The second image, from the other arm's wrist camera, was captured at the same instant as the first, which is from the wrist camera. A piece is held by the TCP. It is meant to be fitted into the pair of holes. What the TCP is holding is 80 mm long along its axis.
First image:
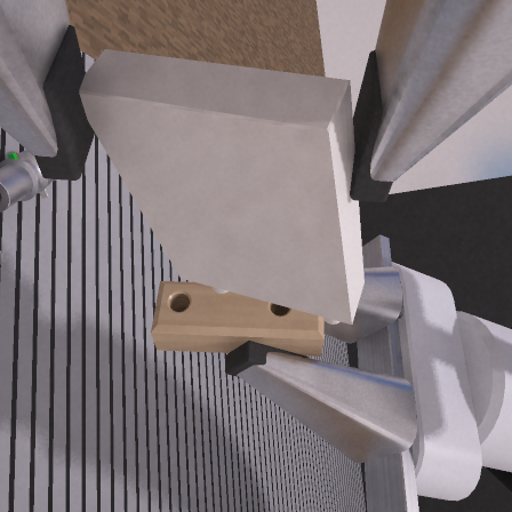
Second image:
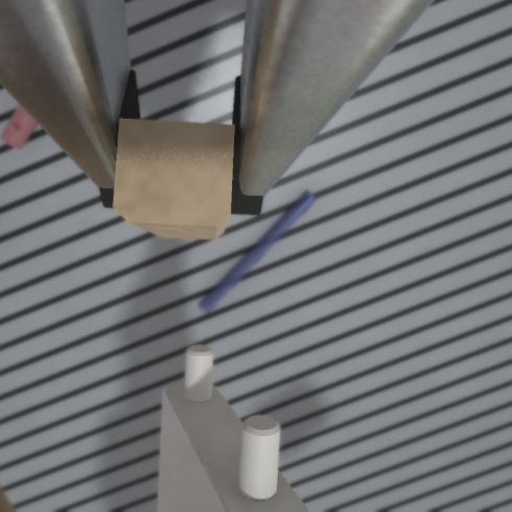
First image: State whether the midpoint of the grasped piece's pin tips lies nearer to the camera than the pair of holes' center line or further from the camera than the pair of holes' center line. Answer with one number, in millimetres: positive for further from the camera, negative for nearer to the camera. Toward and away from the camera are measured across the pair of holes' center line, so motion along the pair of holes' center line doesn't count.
-12.4

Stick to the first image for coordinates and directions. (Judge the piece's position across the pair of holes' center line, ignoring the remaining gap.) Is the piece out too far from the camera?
No

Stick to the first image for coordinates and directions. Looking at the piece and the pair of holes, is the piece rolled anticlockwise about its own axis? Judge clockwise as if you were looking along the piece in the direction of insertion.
No

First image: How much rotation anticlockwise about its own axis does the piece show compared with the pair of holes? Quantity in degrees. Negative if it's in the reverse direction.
-18

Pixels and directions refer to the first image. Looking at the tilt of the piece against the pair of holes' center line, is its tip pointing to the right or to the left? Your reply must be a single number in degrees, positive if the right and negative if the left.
10

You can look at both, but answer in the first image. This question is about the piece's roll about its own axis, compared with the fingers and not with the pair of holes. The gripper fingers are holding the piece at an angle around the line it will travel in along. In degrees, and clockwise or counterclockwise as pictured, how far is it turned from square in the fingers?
18 degrees, clockwise

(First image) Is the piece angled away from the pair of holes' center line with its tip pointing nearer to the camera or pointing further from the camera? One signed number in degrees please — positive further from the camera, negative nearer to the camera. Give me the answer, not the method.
-1
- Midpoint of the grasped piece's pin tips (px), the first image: (276, 299)
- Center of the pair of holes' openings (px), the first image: (229, 303)
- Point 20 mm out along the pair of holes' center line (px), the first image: (226, 273)
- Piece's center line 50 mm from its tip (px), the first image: (239, 192)
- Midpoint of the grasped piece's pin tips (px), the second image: (225, 379)
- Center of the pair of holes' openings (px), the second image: (178, 233)
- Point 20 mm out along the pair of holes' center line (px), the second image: (173, 327)
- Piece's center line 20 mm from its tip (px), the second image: (220, 485)
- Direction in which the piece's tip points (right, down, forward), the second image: [0.05, -1.00, -0.05]
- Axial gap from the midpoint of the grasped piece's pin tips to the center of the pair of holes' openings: 26.8 mm
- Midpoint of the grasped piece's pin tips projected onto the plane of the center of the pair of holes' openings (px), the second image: (232, 232)
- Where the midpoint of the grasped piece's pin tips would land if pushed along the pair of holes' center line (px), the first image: (274, 338)
